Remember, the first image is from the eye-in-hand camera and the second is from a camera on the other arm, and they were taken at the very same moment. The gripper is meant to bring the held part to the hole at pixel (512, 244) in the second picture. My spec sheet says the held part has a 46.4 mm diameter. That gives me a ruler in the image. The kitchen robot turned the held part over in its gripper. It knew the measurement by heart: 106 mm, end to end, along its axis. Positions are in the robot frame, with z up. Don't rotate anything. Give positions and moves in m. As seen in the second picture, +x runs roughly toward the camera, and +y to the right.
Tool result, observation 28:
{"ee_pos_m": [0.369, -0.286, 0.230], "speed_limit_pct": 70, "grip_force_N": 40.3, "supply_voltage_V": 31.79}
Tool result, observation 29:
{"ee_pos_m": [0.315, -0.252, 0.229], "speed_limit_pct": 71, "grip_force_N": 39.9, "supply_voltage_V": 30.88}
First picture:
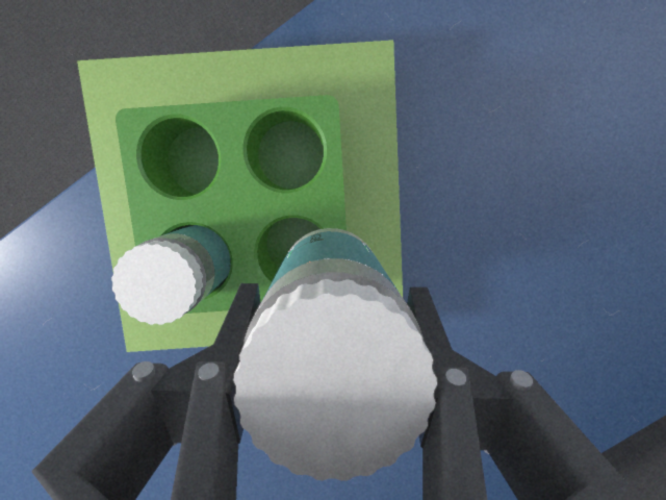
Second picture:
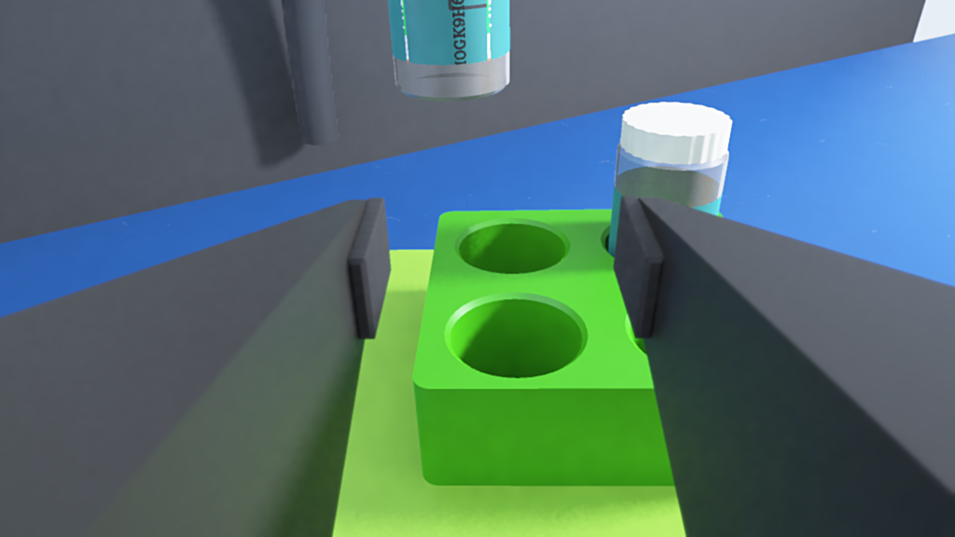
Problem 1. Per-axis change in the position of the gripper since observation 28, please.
[-0.054, 0.034, -0.001]
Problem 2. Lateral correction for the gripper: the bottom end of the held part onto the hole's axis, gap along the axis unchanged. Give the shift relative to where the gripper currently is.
[-0.003, 0.024, 0.000]
